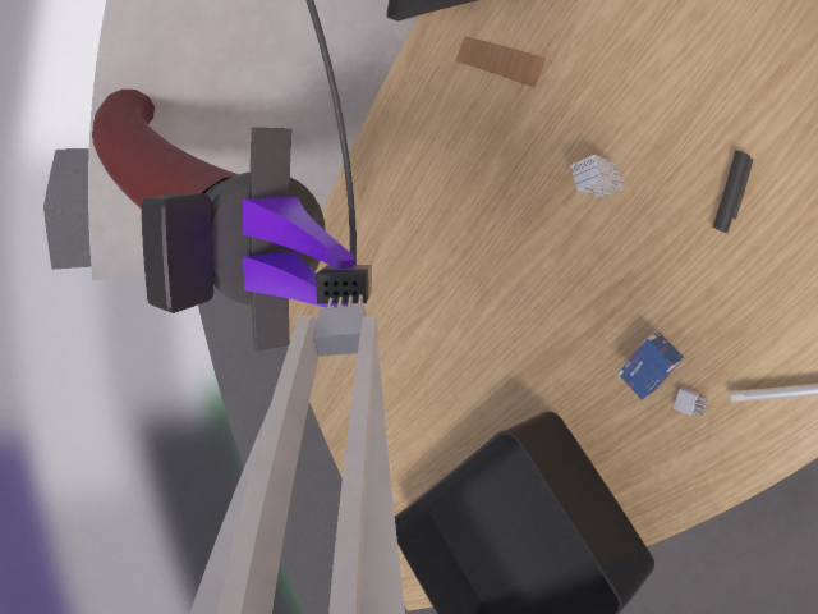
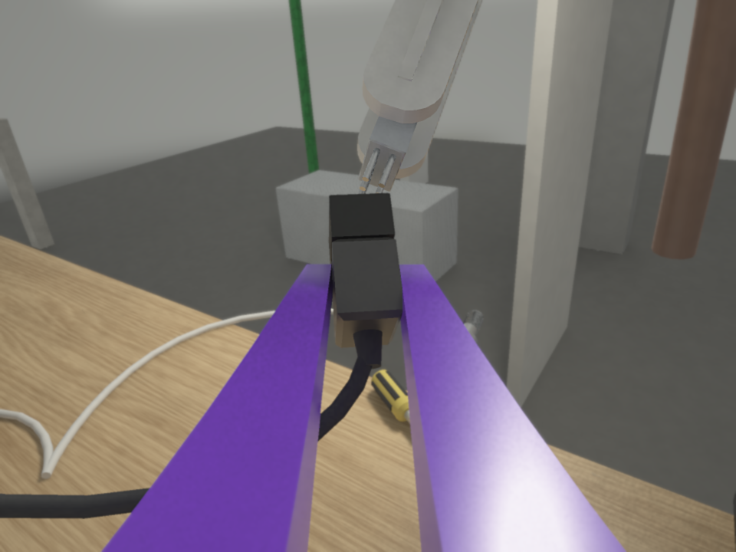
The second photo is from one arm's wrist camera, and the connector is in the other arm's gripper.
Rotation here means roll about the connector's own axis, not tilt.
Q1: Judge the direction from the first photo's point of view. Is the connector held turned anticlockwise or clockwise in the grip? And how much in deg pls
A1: 6 degrees anticlockwise
